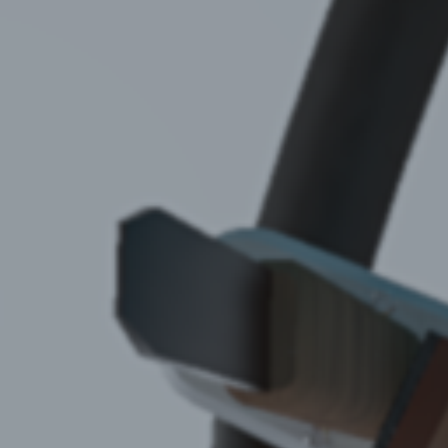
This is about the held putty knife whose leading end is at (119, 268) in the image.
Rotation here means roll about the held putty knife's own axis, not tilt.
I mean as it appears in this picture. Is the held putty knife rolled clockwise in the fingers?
No
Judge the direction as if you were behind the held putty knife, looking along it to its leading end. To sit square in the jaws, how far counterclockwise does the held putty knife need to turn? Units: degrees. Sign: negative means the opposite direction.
25
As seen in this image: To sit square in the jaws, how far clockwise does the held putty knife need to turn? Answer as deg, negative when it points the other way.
25
